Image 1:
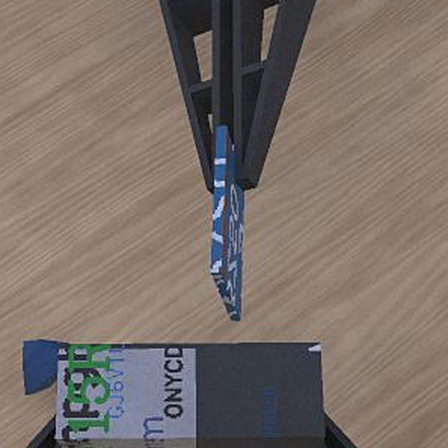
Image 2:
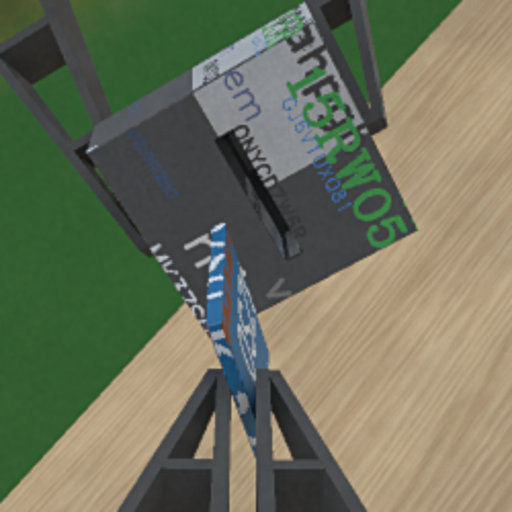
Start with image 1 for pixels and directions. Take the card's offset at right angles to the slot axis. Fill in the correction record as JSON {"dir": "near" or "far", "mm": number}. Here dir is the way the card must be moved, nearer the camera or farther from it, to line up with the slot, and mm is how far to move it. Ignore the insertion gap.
{"dir": "near", "mm": 6}
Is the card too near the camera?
No
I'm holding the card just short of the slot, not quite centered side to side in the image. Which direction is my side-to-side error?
Rightward.
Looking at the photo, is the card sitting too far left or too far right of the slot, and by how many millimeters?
Too far right, 7 mm
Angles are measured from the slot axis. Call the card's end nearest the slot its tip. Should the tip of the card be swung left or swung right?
It should be swung right.
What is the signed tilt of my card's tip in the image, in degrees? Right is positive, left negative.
-3°
